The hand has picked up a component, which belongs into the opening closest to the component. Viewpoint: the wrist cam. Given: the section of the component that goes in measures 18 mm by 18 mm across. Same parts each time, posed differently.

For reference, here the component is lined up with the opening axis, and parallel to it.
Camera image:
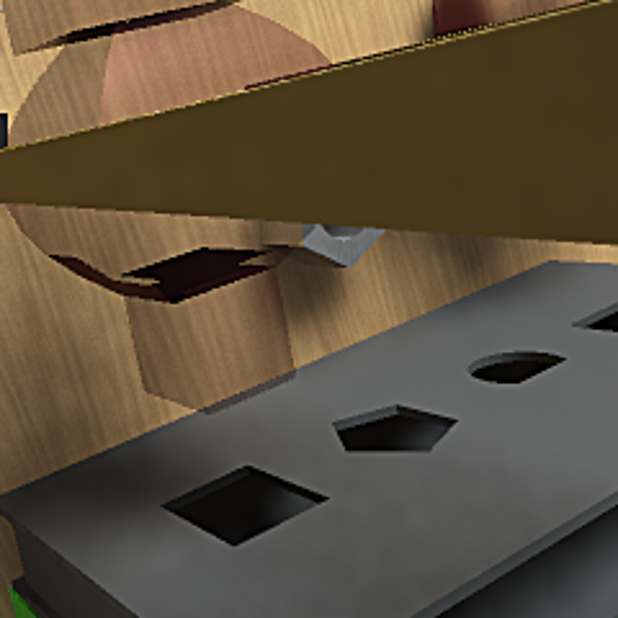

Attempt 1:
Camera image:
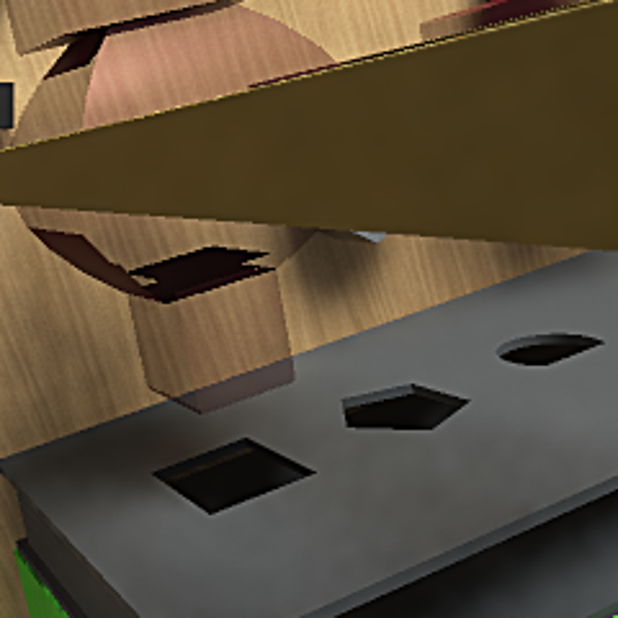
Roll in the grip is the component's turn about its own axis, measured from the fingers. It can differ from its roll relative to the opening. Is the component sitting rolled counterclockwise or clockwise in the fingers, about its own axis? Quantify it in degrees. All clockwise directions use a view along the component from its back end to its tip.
Clockwise, 7 deg
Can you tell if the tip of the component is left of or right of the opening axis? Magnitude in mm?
Right, 1.1 mm
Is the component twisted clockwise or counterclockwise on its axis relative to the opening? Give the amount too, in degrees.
0 deg
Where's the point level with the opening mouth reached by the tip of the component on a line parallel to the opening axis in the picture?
x=236, y=472

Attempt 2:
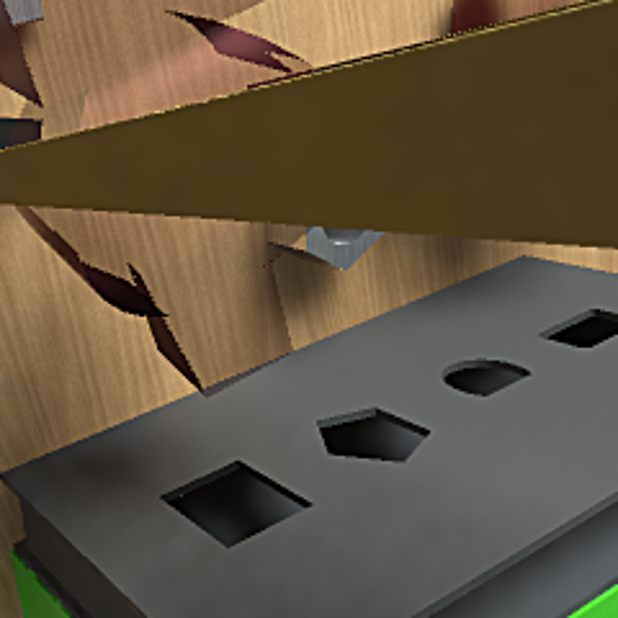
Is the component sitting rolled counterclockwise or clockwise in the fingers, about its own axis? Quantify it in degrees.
Clockwise, 10 deg
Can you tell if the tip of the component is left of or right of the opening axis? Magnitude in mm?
Right, 0.7 mm
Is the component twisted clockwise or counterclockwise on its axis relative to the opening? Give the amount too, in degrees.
Clockwise, 11 deg
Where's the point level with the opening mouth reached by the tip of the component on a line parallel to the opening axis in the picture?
x=236, y=492

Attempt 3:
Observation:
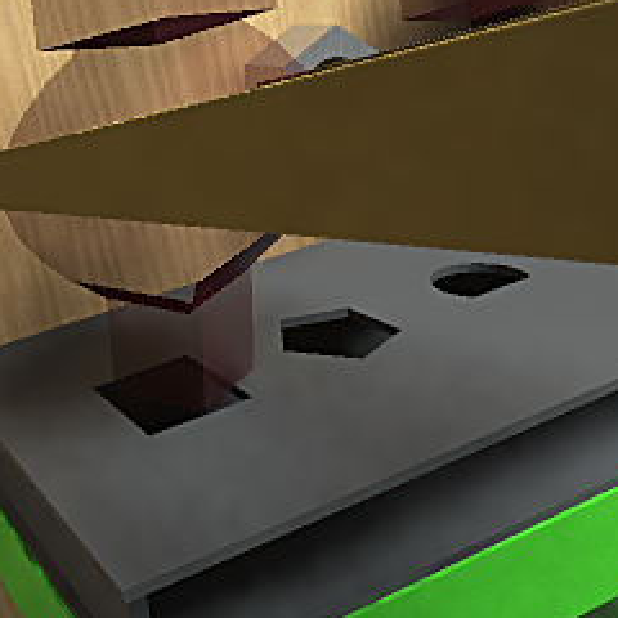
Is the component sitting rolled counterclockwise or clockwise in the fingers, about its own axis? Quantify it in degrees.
Counterclockwise, 22 deg
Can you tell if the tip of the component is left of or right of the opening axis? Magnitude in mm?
Right, 2.9 mm
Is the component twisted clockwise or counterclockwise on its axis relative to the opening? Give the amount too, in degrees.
Counterclockwise, 28 deg
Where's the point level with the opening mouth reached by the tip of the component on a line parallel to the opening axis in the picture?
x=185, y=386

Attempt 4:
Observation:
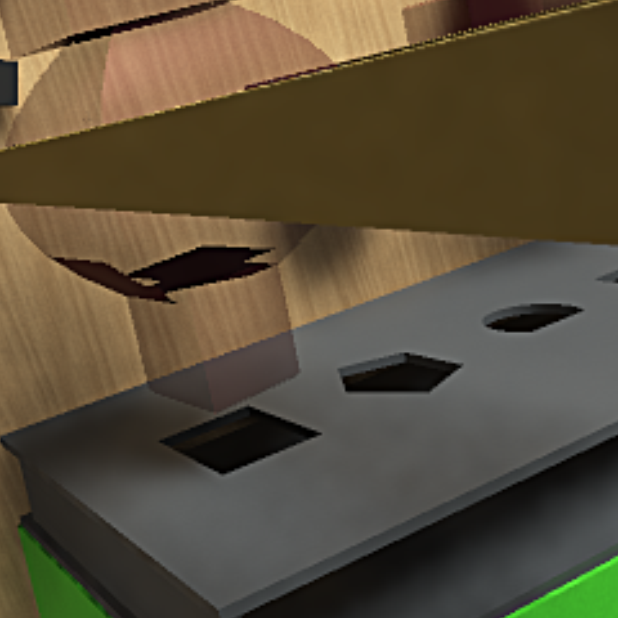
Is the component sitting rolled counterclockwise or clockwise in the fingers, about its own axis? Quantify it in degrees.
0 deg
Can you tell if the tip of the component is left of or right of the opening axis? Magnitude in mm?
Left, 0.5 mm
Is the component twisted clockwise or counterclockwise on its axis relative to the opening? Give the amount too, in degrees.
Counterclockwise, 4 deg
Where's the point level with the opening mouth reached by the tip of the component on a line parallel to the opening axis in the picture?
x=235, y=448
